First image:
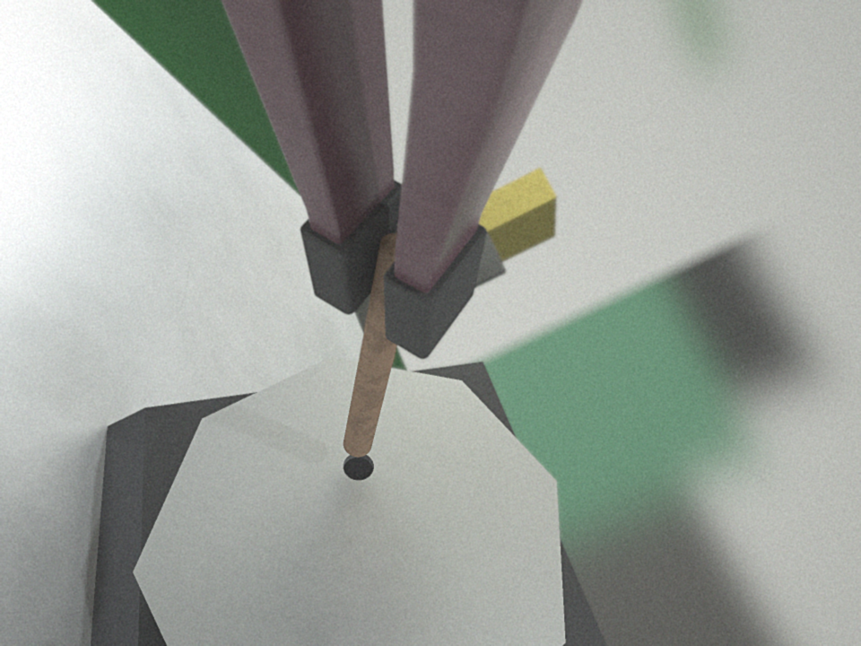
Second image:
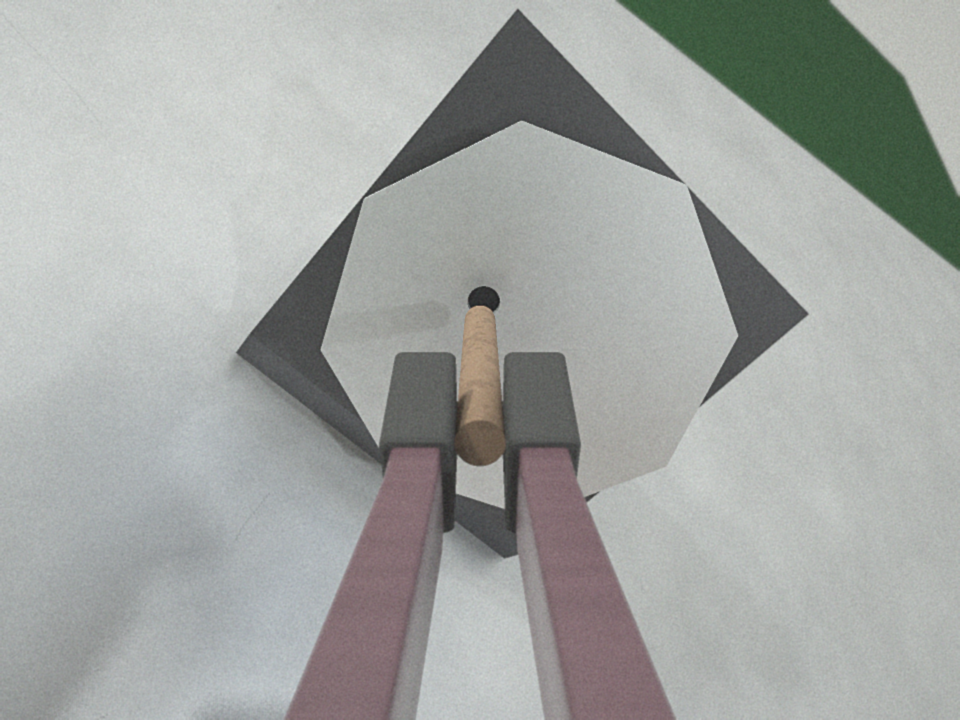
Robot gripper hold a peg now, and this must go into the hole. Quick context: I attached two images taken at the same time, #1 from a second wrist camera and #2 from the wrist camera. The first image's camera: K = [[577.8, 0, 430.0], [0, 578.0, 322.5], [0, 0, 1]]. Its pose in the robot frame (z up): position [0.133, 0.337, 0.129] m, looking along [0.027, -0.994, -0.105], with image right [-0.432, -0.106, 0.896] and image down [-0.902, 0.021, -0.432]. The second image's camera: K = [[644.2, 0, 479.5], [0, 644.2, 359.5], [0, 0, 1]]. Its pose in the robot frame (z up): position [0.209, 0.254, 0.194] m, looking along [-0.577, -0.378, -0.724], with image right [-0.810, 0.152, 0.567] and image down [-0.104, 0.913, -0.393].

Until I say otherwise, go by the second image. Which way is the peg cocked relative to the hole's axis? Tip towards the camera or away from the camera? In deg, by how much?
away, 3°
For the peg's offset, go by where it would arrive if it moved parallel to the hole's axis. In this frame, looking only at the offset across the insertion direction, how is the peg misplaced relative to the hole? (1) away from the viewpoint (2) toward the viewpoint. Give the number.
1
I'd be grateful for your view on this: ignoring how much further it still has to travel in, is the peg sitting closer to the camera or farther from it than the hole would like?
farther
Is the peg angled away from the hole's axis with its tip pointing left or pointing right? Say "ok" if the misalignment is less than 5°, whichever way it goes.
ok
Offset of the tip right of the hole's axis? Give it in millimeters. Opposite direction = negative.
-1
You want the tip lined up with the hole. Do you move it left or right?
right
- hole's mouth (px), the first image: (358, 466)
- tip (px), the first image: (357, 444)
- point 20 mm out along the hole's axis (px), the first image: (363, 428)
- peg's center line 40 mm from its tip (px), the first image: (378, 347)
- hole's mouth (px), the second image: (483, 302)
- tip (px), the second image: (480, 320)
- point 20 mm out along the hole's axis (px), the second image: (482, 326)
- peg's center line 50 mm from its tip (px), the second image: (480, 395)
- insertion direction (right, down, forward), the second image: [0.03, -0.38, 0.93]
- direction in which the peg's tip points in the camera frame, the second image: [0.00, -0.33, 0.94]
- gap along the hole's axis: 13 mm
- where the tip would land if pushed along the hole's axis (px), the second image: (481, 305)
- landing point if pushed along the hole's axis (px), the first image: (354, 467)
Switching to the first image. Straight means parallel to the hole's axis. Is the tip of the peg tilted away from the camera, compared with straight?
No
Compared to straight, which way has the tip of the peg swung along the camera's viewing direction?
Toward the camera
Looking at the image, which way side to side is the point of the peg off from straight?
Left
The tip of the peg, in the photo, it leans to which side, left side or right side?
left
